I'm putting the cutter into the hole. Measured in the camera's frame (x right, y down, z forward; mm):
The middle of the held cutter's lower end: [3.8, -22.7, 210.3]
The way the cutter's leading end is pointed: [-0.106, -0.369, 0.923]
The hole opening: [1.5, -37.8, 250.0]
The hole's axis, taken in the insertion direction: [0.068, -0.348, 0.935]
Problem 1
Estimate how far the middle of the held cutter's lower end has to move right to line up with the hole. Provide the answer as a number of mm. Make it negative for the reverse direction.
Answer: -5.2

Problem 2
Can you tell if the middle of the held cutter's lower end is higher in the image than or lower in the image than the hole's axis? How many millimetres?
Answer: 0.3 mm lower

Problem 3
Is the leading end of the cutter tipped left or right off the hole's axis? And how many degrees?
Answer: 10° left

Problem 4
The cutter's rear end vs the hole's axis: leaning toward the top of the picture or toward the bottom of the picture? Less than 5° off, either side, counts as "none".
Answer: none
